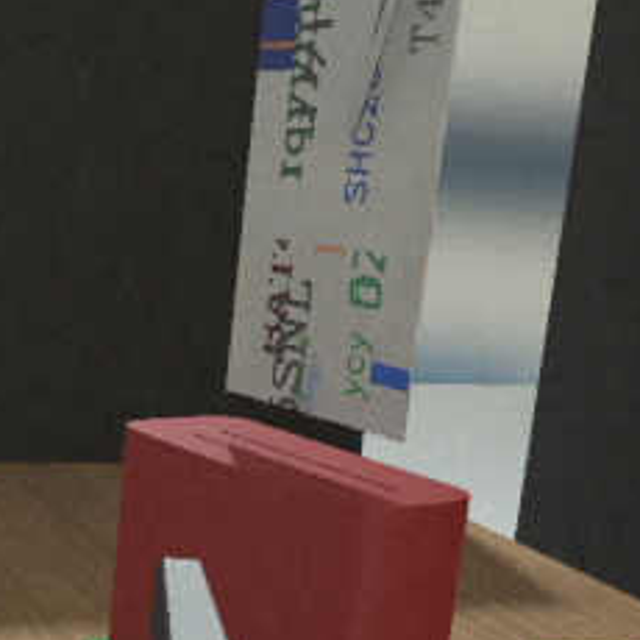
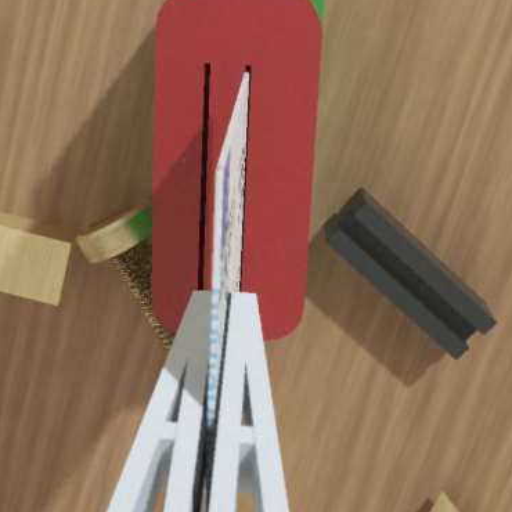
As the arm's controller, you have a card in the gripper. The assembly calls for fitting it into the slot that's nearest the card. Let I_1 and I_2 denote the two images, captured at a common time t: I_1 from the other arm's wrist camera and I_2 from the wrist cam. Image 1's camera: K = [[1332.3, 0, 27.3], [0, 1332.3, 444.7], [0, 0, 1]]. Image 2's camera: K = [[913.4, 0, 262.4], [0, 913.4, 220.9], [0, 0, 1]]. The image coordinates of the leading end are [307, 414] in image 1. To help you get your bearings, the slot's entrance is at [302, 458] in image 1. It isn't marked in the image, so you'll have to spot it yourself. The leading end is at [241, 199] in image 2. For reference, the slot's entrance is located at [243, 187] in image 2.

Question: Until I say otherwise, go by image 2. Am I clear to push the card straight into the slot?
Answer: Yes. It's lined up and straight, so push it straight in.
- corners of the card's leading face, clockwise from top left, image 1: [229, 391], [232, 391], [398, 440], [395, 440]
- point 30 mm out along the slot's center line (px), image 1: [318, 318]
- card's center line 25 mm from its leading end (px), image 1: [321, 296]
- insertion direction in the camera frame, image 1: [-0.06, 0.97, 0.22]
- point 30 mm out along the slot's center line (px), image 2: [236, 227]
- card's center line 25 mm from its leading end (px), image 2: [235, 235]
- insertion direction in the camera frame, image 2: [0.02, -0.29, 0.96]
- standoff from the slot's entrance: 9.7 mm
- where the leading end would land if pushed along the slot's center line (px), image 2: [243, 187]
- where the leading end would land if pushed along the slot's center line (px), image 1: [302, 458]
